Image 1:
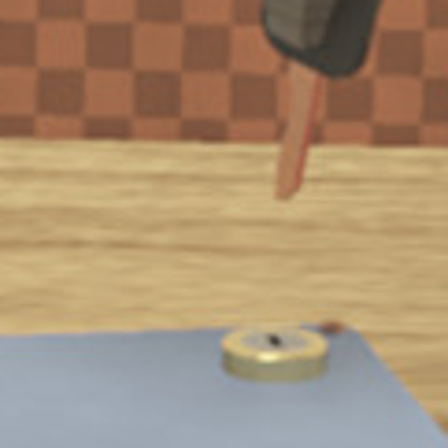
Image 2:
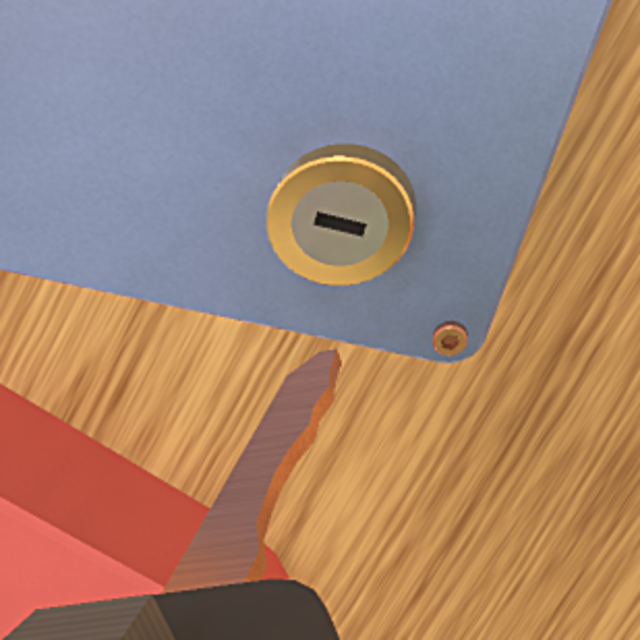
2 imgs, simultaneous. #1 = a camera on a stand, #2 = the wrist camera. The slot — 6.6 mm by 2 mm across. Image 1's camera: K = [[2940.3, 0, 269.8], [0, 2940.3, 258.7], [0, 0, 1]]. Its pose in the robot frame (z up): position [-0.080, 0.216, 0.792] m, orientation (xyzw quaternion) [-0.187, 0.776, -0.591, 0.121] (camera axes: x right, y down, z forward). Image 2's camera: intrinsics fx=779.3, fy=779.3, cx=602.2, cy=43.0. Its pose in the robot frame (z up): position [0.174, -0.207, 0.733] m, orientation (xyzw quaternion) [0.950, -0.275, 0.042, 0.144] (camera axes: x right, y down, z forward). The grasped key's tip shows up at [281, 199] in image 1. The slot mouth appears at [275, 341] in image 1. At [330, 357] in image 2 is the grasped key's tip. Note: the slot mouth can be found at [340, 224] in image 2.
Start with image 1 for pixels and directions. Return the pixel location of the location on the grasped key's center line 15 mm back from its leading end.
[296, 121]
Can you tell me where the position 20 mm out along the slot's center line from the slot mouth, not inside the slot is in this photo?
[278, 233]
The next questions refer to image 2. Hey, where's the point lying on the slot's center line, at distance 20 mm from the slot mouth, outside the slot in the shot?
[310, 311]
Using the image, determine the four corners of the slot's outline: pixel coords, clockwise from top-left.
[317, 211], [367, 223], [362, 236], [313, 224]
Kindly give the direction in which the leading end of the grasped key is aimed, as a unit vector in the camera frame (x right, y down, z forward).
[0.02, -0.30, 0.95]
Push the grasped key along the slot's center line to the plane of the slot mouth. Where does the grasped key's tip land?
[363, 237]
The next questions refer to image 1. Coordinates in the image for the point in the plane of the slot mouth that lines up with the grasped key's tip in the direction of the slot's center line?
[276, 335]
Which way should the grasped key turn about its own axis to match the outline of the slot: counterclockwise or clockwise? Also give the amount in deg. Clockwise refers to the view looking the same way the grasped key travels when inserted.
32° clockwise
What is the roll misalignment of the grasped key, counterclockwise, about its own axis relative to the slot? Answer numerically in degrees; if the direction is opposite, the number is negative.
32
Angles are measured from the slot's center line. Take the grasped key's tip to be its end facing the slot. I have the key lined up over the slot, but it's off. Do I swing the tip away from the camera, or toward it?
Toward the camera.
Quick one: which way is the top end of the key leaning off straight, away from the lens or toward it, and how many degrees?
Toward the lens, 7°
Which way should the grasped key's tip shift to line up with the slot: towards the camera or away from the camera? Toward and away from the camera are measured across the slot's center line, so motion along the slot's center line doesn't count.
Towards
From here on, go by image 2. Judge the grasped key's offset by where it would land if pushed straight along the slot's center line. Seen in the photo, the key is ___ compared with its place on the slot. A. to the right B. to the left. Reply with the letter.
A
